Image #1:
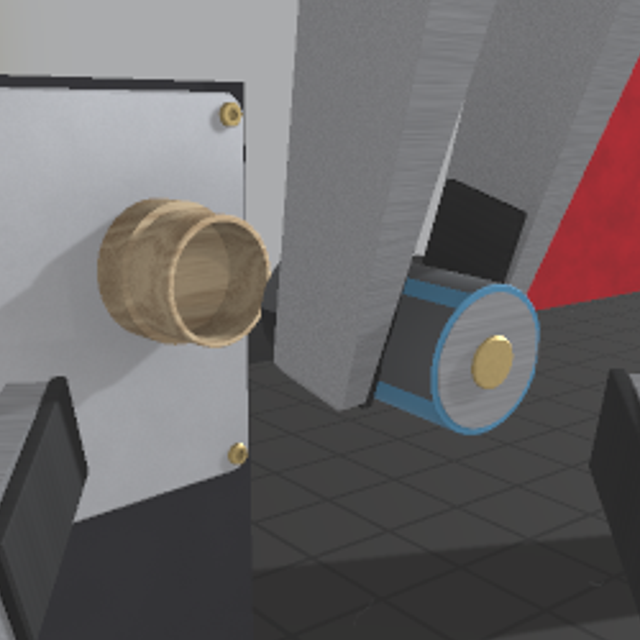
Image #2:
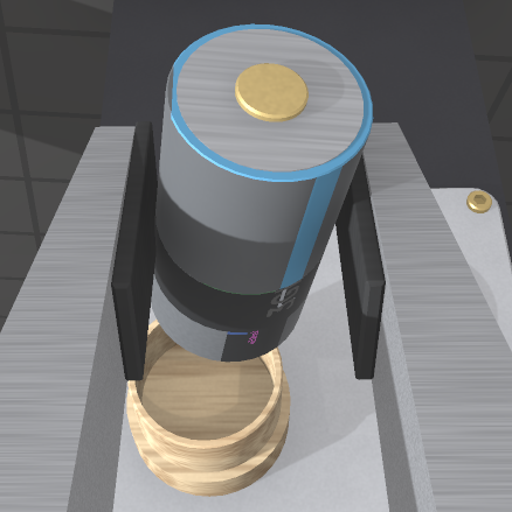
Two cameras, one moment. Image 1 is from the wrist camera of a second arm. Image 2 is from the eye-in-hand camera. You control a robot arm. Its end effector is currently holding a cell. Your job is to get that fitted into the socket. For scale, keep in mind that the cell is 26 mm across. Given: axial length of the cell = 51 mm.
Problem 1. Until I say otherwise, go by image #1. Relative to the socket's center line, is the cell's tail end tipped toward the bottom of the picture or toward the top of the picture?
Down

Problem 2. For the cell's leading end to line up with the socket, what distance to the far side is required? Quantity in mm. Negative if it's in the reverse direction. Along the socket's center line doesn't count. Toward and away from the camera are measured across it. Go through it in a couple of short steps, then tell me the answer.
Image #1: leading end at (312, 304), socket at (222, 282)
Image #2: leading end at (226, 291), socket at (205, 370)
Let g be the gap along the axis, d the offset away from image #1's camera, and s the offset downward in image #1
s ≈ 0.7 mm
In image #1 it looks 19.0 mm out along the axis: 0.64 g + 0.77 d = 19.0
In image #2 it looks 5.0 mm across the axis (right is positive): -0.92 d + 0.39 s = 5.0
Solving: g = 35.9 mm, d = -5.1 mm
Answer: 5.1

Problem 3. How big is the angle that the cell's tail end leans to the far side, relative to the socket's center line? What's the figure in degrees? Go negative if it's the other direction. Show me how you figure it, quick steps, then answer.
If it were straight, the cell would be seen about 46° from end-on
It's seen about 39° from end-on
Its tail end leans 46 - 39 = 7° to the near side, so its leading end points to the far side
Answer: -7
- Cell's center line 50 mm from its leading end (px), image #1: (489, 361)
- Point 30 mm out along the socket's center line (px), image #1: (310, 300)
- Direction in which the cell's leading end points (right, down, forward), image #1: [-0.59, -0.30, 0.75]
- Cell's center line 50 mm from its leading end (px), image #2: (270, 95)
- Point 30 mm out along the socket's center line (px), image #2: (197, 303)
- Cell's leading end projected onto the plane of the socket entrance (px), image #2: (230, 374)
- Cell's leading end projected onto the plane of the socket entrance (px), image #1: (205, 282)

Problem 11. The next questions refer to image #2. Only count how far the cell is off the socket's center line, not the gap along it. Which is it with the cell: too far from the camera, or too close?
Too close to the camera, 1.3 mm.

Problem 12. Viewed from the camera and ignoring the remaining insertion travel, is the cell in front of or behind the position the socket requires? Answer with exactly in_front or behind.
in_front
